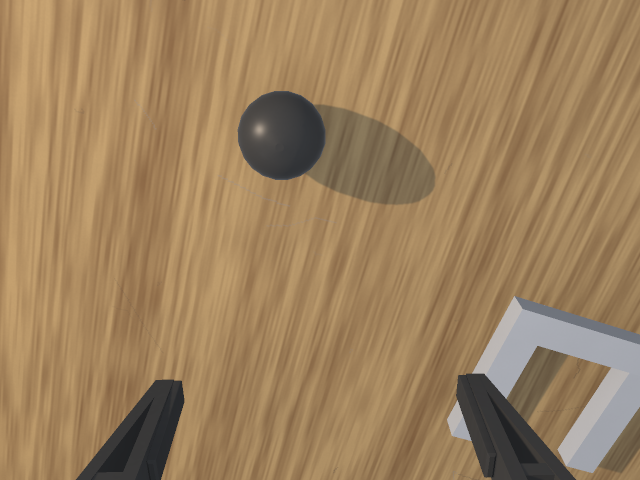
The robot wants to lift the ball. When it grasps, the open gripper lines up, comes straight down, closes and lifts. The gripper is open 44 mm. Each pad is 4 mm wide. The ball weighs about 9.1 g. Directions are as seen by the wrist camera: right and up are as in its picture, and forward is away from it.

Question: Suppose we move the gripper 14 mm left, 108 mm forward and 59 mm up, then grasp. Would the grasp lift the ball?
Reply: Yes.

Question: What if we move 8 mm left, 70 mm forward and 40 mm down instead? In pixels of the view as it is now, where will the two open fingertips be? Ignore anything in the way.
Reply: (211, 468) and (368, 465)

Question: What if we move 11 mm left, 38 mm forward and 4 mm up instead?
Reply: (173, 330) and (367, 326)

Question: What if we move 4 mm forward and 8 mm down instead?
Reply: (189, 429) and (450, 423)

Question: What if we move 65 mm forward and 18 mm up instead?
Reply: (239, 261) and (400, 258)

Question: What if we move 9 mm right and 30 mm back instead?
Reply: (198, 461) and (600, 452)

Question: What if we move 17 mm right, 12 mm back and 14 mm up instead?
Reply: (288, 310) and (601, 304)
